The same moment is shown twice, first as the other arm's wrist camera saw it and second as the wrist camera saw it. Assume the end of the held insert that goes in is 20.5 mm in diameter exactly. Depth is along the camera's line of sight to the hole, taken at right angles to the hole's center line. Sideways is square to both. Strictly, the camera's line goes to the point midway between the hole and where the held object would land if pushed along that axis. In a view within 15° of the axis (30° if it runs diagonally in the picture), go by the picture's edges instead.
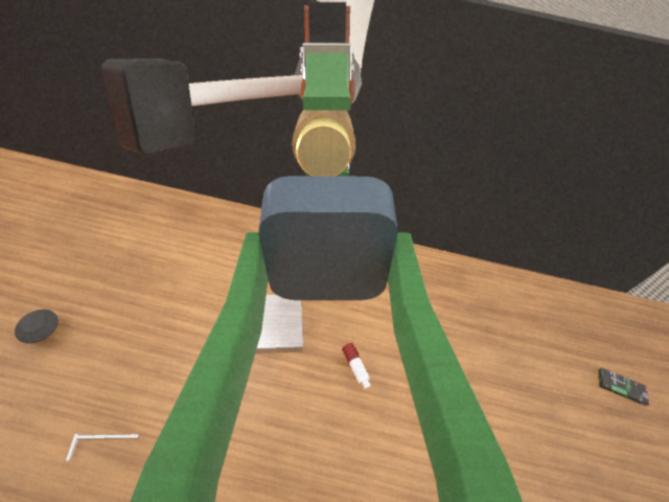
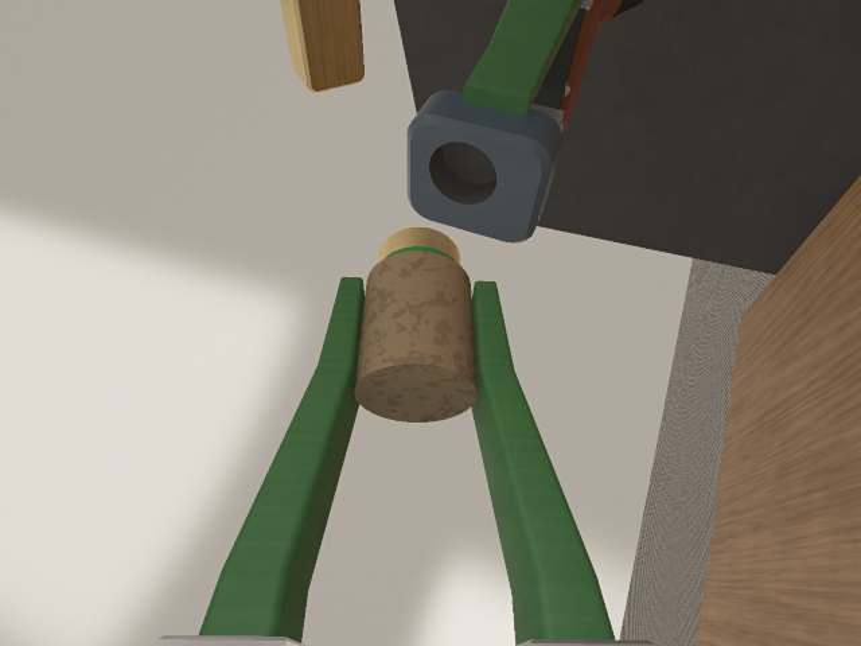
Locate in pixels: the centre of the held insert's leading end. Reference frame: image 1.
(323, 152)

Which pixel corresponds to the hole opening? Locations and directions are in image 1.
(316, 217)

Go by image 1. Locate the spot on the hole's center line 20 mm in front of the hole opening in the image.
(317, 175)

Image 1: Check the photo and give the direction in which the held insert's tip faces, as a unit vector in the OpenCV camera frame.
[0.01, 0.50, -0.87]

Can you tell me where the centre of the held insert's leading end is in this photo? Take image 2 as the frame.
(419, 255)

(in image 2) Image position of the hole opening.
(462, 174)

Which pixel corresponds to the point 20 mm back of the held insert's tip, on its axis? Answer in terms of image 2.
(417, 318)

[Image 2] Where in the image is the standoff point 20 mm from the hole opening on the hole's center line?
(437, 217)

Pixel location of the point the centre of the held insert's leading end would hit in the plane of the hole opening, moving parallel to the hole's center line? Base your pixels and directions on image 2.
(462, 180)

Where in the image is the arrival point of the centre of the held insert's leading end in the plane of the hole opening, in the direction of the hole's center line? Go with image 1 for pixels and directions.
(322, 217)

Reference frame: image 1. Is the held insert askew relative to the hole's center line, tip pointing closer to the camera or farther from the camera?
Closer

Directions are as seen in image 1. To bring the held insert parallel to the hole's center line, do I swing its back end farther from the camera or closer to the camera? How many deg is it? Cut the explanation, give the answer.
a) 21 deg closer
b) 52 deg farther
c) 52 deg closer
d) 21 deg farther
a

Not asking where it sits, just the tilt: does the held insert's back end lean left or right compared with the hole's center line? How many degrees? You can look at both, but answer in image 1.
1 deg right

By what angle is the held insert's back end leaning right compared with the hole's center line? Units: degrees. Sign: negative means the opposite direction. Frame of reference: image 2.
20

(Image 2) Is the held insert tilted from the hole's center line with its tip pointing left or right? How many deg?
20 deg left
